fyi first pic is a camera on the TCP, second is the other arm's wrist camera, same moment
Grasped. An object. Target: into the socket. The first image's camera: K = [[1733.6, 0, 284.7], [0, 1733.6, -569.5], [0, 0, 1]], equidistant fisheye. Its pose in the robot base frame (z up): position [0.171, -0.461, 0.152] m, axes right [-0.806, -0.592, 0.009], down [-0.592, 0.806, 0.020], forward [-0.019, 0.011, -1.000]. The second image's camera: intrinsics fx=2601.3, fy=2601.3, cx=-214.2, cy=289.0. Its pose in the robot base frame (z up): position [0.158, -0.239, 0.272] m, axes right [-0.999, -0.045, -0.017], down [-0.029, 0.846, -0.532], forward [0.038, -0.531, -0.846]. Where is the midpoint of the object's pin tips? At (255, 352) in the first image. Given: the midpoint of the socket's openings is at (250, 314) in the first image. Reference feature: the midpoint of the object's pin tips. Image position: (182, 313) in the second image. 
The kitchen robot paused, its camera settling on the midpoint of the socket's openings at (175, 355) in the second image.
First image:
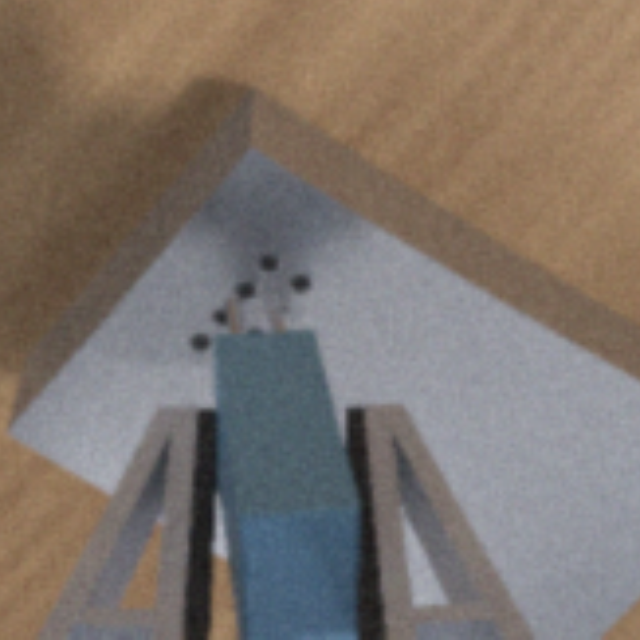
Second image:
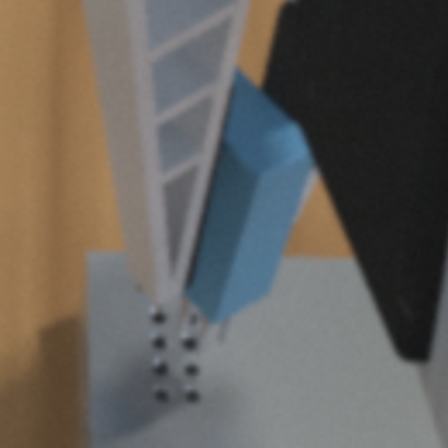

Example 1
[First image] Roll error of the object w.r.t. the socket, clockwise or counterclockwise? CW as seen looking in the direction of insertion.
Counterclockwise
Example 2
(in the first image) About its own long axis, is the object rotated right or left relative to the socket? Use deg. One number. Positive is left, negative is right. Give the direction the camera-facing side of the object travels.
37
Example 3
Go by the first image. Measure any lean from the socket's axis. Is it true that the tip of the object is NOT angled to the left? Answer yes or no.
no
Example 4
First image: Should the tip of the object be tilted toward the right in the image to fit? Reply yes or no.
yes
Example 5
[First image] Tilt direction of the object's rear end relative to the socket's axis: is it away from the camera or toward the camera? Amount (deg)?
1° toward
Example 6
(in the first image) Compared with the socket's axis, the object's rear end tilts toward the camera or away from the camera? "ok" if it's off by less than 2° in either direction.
ok
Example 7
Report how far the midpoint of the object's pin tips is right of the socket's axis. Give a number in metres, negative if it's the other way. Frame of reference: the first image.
0.0004
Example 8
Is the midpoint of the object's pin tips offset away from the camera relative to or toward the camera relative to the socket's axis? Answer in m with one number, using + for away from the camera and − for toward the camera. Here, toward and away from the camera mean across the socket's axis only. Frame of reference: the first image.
-0.0007
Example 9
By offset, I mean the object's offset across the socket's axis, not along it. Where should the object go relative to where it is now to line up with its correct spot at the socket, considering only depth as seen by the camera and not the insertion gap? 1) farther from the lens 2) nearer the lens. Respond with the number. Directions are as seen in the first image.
1
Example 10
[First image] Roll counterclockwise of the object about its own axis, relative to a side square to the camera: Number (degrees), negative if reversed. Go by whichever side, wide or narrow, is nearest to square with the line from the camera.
-8
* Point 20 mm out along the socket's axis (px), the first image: (248, 436)
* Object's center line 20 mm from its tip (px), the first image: (278, 479)
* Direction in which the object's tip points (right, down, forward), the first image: [-0.10, 0.00, 0.99]
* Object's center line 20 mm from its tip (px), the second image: (215, 204)
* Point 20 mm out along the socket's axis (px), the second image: (196, 261)
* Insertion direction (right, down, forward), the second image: [0.02, 0.53, 0.85]
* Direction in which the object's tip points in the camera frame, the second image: [-0.05, 0.59, 0.81]
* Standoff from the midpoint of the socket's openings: 0.0079 m
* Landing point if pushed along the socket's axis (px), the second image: (175, 348)
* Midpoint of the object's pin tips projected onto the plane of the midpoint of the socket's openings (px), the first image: (255, 308)
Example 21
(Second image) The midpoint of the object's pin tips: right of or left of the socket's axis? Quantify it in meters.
0.0002 m left
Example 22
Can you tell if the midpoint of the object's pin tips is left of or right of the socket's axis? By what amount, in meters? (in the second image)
0.0002 m left
